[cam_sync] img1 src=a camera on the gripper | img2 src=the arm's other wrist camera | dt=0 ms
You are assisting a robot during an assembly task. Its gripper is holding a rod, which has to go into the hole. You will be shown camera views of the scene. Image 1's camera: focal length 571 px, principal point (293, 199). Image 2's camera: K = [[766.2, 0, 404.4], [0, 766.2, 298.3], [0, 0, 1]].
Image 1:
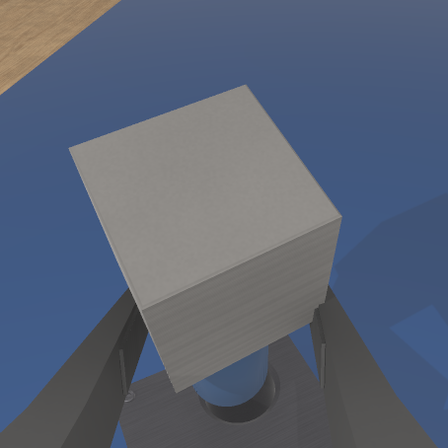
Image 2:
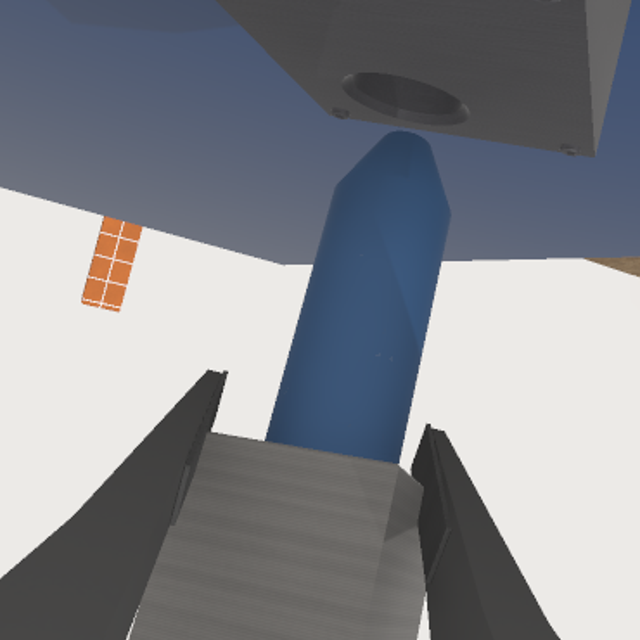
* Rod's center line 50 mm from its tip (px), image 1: (222, 325)
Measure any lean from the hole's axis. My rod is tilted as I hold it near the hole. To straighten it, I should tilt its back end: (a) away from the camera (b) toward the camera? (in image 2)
a
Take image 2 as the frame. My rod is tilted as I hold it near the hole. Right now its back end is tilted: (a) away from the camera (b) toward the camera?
b
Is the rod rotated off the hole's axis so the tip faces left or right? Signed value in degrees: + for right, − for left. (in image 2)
0
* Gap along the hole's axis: 11 mm
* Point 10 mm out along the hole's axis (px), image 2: (395, 142)
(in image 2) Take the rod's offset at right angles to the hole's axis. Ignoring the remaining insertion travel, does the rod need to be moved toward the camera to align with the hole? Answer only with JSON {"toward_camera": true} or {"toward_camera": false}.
{"toward_camera": false}
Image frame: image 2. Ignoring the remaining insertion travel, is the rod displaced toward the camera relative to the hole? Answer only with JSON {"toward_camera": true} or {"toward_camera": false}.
{"toward_camera": true}
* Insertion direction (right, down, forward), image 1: [0.00, 0.79, 0.61]
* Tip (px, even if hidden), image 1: (230, 381)
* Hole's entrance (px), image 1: (239, 387)
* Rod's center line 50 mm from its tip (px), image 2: (355, 354)
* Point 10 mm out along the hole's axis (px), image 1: (237, 371)
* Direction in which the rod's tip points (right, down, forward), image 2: [0.21, -0.91, 0.36]
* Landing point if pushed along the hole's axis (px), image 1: (232, 399)
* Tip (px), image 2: (406, 145)
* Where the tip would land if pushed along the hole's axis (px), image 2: (418, 97)
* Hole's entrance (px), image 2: (405, 100)
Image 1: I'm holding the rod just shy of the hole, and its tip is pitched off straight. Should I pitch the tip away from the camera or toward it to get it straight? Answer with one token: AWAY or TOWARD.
TOWARD
